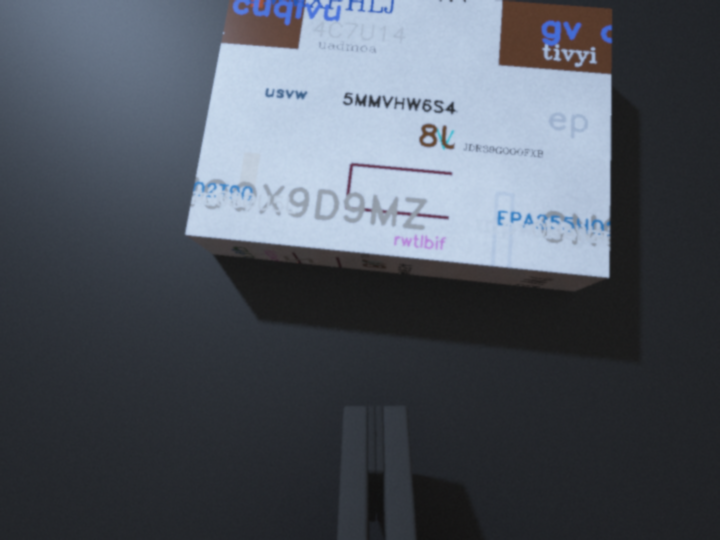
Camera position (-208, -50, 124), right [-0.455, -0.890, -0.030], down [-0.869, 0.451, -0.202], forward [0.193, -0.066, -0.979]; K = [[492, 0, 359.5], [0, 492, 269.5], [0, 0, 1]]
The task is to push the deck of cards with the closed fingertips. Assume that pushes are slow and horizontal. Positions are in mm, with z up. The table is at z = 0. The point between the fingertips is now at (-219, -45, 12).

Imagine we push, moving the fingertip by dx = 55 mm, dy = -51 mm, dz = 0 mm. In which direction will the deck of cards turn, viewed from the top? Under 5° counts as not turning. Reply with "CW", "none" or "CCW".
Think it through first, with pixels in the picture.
The push goes from (375, 432) to (455, 125).
In the picture, it goes mostly up.
The center of mass is at (404, 136). Projected to the push's height, it's at (404, 131).
The push's line passes right of the center of mass.
Pushing up, right of the center of mass, turns it counterclockwise.
Answer: CCW

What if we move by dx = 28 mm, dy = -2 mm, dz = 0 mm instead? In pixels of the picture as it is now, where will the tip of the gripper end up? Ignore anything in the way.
(325, 312)

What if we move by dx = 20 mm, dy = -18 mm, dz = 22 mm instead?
(411, 302)

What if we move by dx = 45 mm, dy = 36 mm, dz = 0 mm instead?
(144, 323)
